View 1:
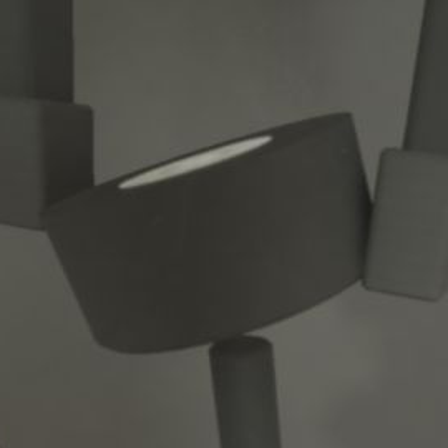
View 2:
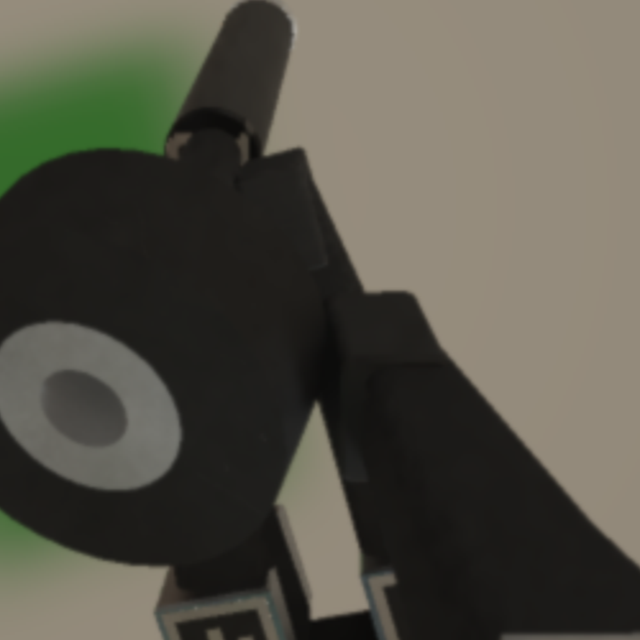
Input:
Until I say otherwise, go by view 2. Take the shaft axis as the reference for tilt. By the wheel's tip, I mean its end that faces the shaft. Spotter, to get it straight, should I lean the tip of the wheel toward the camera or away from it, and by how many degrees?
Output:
Away from the camera, 9°

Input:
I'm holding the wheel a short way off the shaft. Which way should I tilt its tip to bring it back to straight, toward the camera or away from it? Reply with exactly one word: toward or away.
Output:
away

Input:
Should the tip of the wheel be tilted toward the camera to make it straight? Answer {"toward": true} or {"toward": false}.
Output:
{"toward": false}

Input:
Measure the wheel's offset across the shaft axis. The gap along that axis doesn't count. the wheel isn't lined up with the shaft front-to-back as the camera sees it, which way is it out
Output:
forward, toward the camera

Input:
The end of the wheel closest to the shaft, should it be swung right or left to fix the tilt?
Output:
It should be swung left.

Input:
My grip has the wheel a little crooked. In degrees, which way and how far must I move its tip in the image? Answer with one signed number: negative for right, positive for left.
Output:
9°
